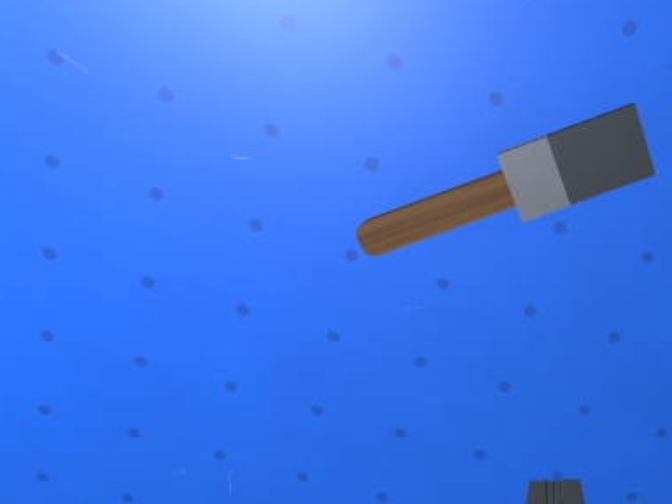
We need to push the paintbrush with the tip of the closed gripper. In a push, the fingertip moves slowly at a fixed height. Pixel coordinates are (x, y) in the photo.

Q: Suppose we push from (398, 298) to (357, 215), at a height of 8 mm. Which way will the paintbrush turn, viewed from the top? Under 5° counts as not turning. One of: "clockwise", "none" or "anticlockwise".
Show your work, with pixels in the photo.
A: In the photo, it goes mostly up.
The center of mass is at (517, 184).
The push's line passes left of the center of mass.
Pushing up, left of the center of mass, turns it clockwise.
Answer: clockwise
